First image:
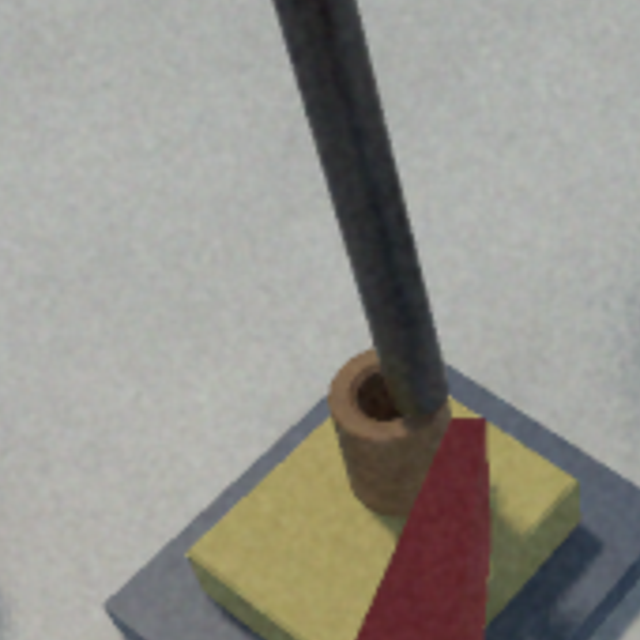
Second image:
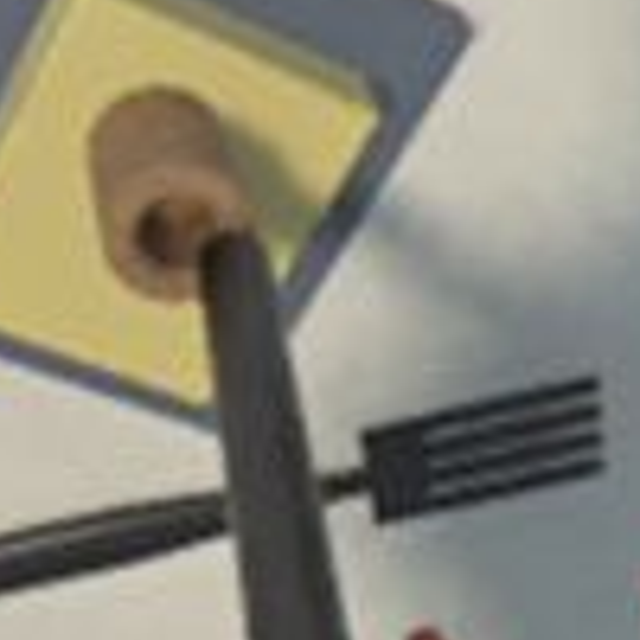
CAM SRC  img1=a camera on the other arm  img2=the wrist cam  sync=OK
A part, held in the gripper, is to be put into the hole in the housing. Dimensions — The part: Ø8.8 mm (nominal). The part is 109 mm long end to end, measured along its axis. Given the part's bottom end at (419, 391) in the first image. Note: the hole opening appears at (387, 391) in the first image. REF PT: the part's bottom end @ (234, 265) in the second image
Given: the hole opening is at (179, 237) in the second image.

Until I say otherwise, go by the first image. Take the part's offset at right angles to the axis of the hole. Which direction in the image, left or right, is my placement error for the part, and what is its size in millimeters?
Right, 5 mm
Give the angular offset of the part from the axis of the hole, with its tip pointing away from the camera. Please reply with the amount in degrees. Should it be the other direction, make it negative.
-2.4
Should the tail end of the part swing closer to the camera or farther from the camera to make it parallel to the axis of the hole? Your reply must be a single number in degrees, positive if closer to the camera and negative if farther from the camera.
2.4
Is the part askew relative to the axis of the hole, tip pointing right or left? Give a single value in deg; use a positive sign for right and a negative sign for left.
2.9
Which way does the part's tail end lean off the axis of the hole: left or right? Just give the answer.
left
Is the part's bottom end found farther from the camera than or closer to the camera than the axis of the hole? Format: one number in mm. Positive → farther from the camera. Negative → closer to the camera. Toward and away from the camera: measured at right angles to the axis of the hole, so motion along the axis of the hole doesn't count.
-4
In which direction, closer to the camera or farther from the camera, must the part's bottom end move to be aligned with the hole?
farther
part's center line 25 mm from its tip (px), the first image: (388, 275)
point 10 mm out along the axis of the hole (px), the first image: (378, 350)
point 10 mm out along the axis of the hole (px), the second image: (190, 283)
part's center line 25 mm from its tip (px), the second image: (254, 386)
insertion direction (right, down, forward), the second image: [-0.18, -0.61, 0.77]
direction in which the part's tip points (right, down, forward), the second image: [-0.12, -0.60, 0.79]
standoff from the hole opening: 4 mm
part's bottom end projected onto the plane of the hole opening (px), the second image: (229, 248)
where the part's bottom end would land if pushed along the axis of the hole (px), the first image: (422, 406)
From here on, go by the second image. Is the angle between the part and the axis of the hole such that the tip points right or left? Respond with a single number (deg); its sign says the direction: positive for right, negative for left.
3.3
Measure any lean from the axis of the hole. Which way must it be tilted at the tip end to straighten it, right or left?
left
